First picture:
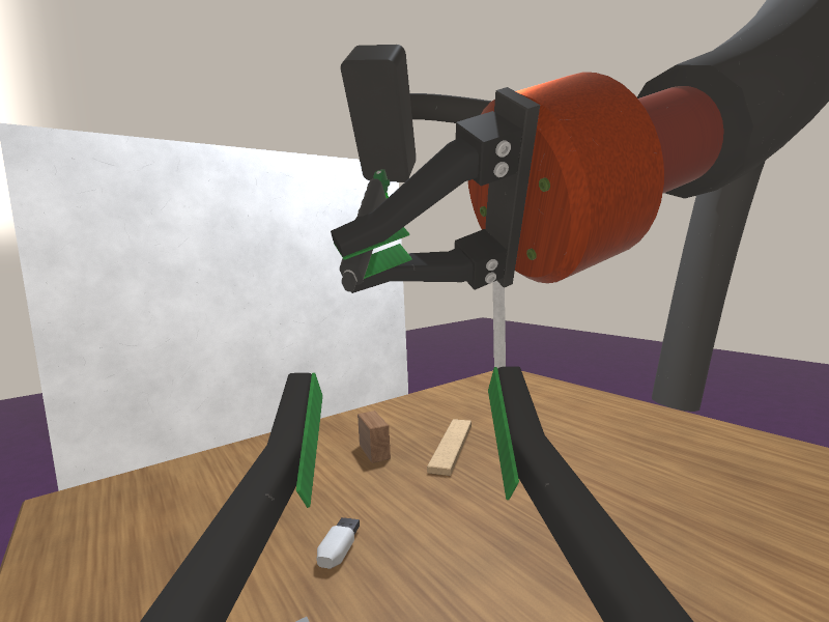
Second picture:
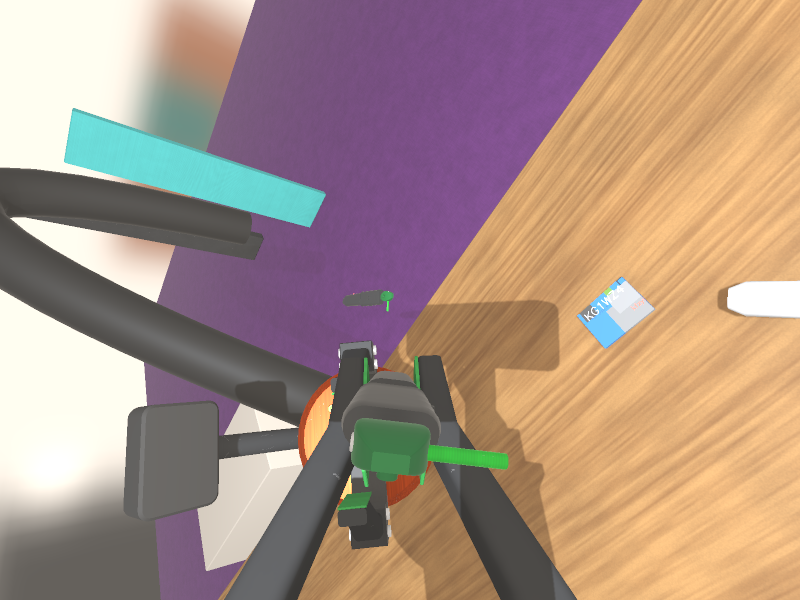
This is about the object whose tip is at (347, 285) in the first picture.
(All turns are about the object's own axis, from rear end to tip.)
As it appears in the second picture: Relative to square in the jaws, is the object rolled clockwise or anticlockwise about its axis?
Clockwise
